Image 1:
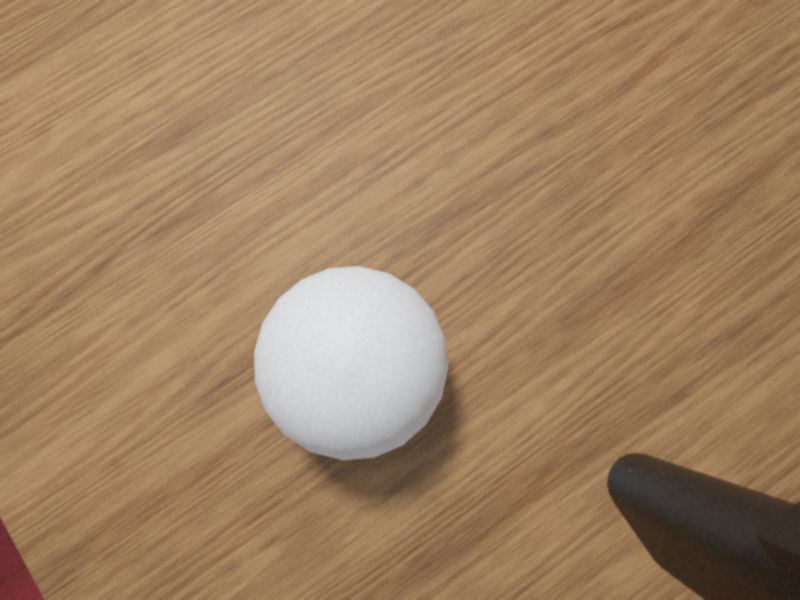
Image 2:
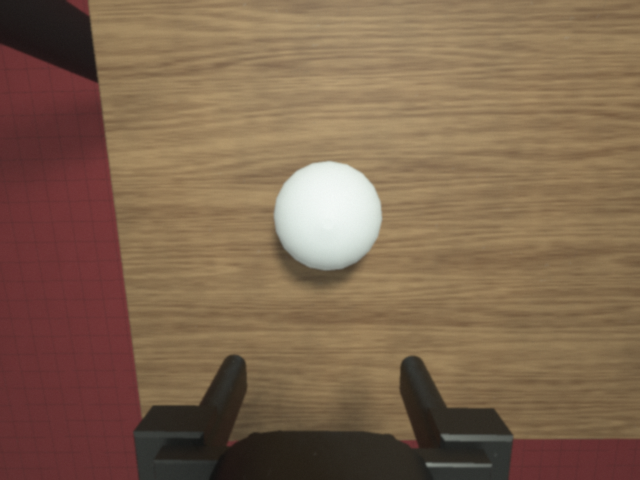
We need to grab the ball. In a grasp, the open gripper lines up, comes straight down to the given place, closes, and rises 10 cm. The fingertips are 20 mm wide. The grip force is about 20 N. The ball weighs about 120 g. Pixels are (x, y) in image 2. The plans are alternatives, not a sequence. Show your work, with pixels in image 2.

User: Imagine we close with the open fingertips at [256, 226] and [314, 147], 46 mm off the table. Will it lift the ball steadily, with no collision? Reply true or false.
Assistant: Way in: clear.
The fingers overlap it by 18 mm from their tips.
They meet a corner or a slope.
That's too steep for friction to hold.
Answer: false

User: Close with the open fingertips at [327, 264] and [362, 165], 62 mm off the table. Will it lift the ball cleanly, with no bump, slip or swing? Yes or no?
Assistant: Way in: clear.
The fingers overlap it by 11 mm from their tips.
They meet a corner or a slope.
That's too steep for friction to hold.
Answer: No
